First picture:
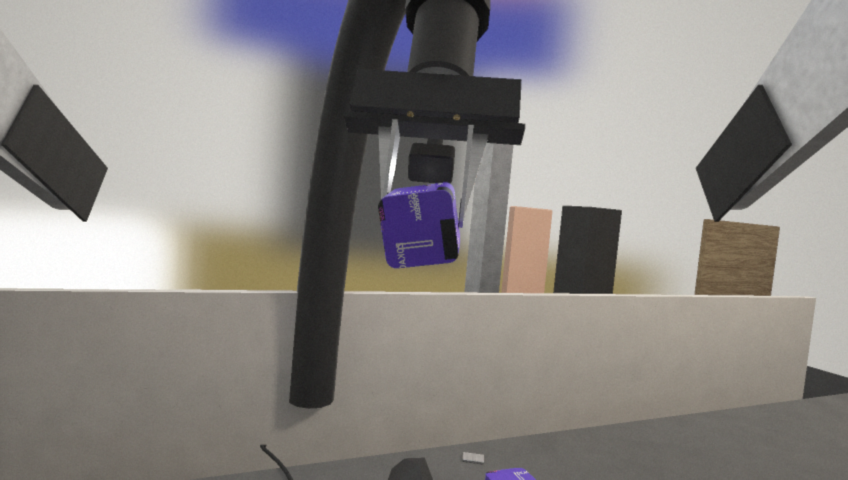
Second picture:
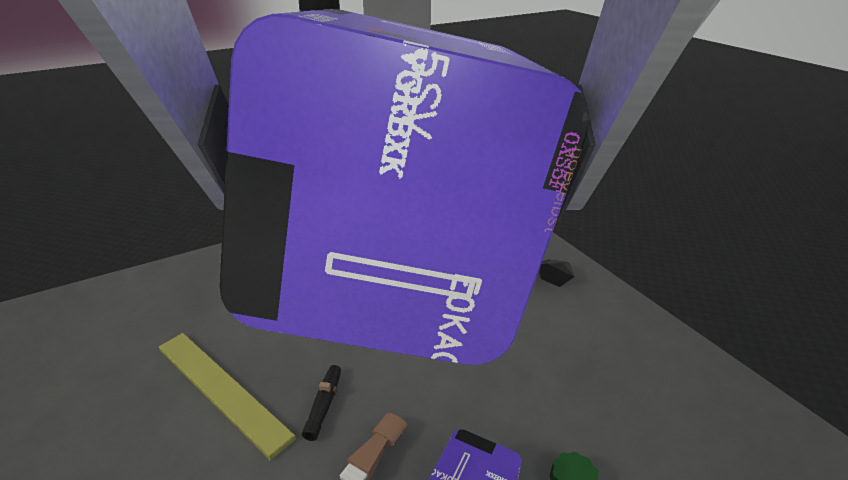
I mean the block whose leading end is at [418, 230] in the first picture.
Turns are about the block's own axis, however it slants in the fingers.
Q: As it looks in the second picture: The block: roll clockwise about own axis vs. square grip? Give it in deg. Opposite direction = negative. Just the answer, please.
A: +12

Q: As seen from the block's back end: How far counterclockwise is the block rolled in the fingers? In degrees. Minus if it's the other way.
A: -12

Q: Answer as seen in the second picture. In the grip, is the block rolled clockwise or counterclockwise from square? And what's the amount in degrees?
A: clockwise, 12 deg

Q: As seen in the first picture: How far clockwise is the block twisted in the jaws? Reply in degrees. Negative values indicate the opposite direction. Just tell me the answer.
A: -12
